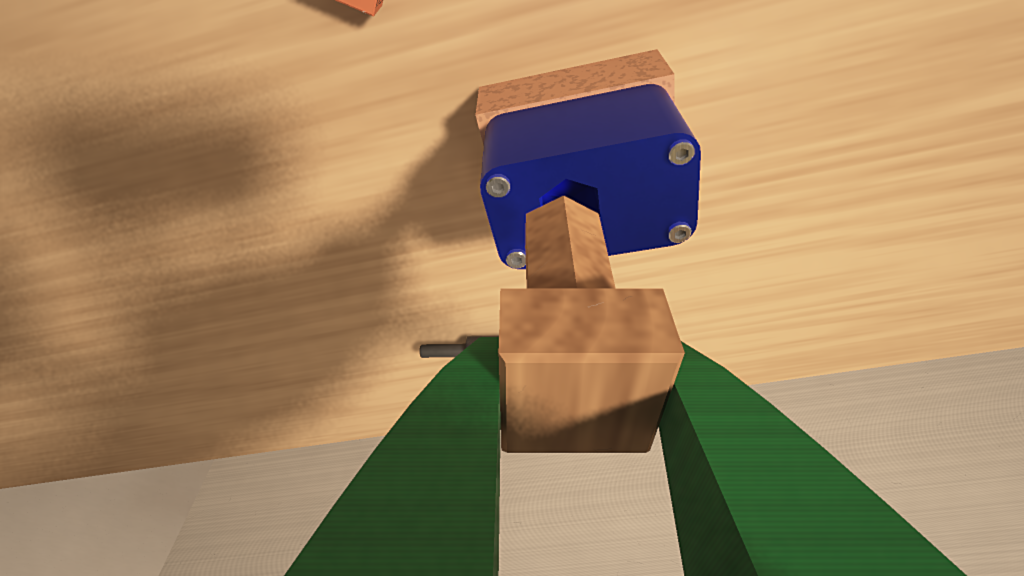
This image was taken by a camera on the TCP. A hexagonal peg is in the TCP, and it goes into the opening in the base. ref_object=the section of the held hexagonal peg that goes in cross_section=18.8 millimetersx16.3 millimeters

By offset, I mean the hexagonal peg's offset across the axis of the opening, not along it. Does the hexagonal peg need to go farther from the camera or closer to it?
Farther from the camera, by 13 mm.
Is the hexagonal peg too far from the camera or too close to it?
Too close to the camera, by 13 mm.
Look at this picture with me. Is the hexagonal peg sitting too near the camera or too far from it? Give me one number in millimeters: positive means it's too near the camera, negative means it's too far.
+13 mm
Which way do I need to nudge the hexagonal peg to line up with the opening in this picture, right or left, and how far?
Right, 3 mm
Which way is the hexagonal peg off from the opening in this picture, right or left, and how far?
Left, 3 mm
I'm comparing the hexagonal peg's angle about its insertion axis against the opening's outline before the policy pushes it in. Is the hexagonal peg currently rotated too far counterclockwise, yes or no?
No.
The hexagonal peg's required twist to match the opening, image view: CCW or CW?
CCW
